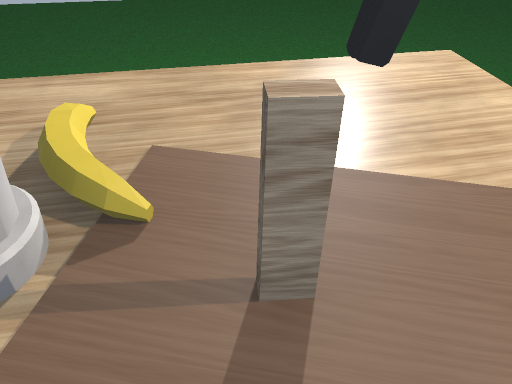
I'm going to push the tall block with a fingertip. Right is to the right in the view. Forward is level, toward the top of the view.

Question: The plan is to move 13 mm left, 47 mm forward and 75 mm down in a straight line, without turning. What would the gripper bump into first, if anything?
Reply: The tall block
